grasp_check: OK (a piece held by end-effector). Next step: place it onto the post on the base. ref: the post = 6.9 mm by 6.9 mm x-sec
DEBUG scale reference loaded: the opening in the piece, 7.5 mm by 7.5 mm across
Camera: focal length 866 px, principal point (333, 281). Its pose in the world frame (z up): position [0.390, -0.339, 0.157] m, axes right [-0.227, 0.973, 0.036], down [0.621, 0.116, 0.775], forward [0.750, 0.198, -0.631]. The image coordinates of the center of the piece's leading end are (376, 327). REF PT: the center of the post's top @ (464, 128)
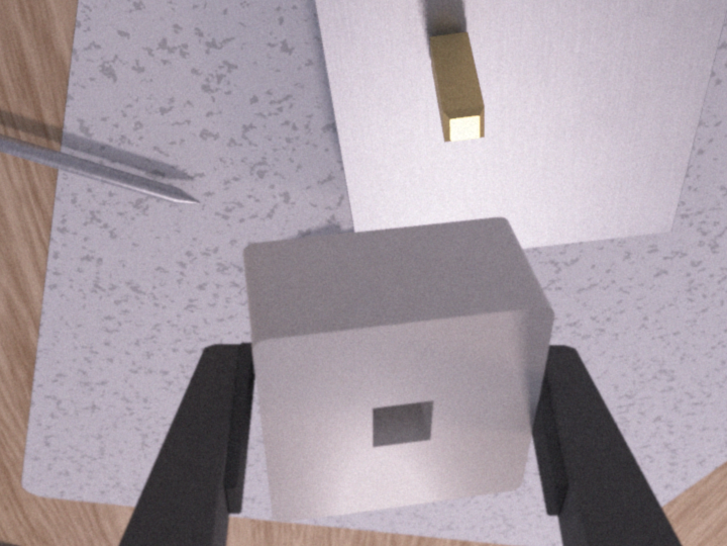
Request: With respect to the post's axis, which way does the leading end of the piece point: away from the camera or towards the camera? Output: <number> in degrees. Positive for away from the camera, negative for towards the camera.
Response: 9
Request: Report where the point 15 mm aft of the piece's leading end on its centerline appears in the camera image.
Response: (398, 408)
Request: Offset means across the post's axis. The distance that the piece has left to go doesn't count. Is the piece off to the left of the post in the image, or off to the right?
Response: It's off to the left.
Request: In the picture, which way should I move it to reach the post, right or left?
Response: right
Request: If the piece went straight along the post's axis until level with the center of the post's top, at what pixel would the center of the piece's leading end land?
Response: (360, 133)
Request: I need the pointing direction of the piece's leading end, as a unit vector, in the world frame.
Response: [0.20, -0.06, -0.98]
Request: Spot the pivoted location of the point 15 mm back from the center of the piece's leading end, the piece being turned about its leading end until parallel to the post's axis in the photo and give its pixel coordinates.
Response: (384, 421)
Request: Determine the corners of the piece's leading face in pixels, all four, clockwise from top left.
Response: (241, 242), (510, 213), (486, 395), (262, 423)
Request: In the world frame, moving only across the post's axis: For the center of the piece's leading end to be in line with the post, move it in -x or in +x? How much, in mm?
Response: -x, 4 mm
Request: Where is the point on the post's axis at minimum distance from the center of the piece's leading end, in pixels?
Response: (502, 321)
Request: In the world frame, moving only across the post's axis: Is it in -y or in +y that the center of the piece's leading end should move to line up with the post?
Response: +y
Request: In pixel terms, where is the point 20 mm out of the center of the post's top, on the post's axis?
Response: (482, 215)
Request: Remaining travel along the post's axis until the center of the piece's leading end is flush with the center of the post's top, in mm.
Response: 40 mm
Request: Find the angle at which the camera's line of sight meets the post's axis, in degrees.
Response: 42°
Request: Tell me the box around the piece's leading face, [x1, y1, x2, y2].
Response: [241, 213, 510, 423]
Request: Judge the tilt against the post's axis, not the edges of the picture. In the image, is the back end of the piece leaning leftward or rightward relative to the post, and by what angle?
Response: Rightward, 8°
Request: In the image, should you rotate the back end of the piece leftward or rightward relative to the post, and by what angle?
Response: Leftward, 8°
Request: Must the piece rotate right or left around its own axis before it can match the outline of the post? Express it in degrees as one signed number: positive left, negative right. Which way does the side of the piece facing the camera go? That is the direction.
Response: 7
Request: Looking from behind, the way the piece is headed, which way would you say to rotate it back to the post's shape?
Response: Counterclockwise.
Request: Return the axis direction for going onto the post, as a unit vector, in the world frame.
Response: [0.00, 0.00, -1.00]
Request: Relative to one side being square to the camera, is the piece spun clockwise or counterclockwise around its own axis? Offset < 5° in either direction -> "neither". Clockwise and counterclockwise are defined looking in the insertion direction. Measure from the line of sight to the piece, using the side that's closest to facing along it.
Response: Clockwise
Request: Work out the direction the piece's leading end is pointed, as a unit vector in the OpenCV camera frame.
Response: [-0.14, -0.64, 0.75]
